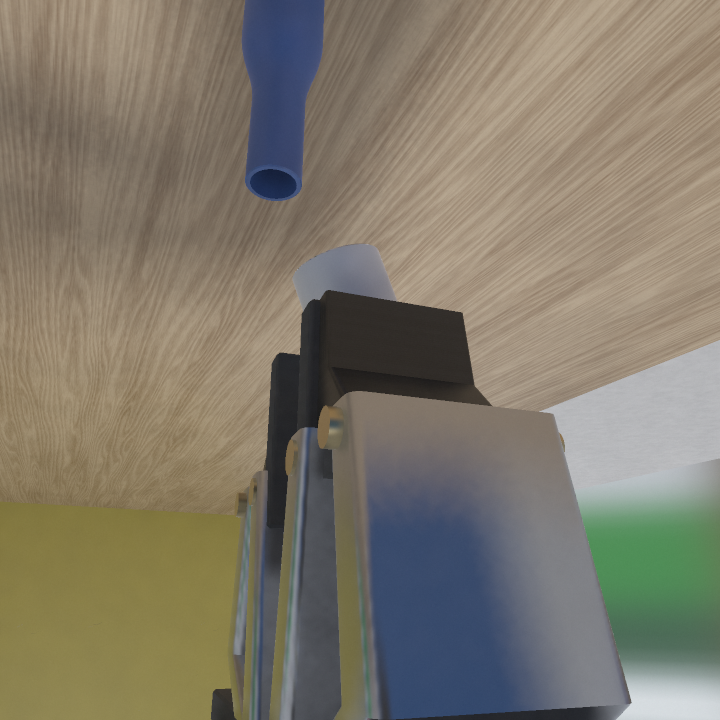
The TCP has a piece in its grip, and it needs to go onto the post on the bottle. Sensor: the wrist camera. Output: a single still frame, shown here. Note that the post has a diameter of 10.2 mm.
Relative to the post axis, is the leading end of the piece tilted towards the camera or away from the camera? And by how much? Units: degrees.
Towards, 8 degrees

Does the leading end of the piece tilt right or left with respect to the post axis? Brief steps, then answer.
Leading end at [335, 265]
10 mm back along its center line: [354, 318]
If it were straight, that would be at [334, 318]
The difference has a component of 20.6 px right
At about 5.98 px/mm, that's 20.6 / 5.98 = 3.4 mm
Its rear end leans asin(3.4 / 10) = 20° that way, so its leading end points left
Final answer: Left

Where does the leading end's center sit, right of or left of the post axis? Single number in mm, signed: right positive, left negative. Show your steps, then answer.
Leading end at [335, 265], post at [273, 184]
Gap along the axis ≈ 16.6 mm
Pushed straight on, it lands at [336, 185]
Its miss has a component of 63.3 px right
Scale that way ≈ 5.54 px/mm
Offset = 63.3 / 5.54 = 11.4 mm
Final answer: +11.4

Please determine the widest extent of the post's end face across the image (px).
57 px

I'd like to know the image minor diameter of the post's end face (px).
36 px

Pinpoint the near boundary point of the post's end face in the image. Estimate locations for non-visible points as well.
[272, 165]

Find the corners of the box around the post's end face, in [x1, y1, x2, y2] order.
[244, 165, 301, 201]

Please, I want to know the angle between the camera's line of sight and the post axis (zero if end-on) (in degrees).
52 degrees

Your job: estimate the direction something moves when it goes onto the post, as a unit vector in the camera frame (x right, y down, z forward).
[0.00, -0.93, 0.37]

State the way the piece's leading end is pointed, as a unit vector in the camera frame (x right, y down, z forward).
[-0.33, -0.92, 0.20]

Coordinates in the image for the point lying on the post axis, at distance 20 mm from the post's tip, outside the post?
[267, 281]

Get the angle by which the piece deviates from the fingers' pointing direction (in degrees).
21 degrees

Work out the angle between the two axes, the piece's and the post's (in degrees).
21 degrees
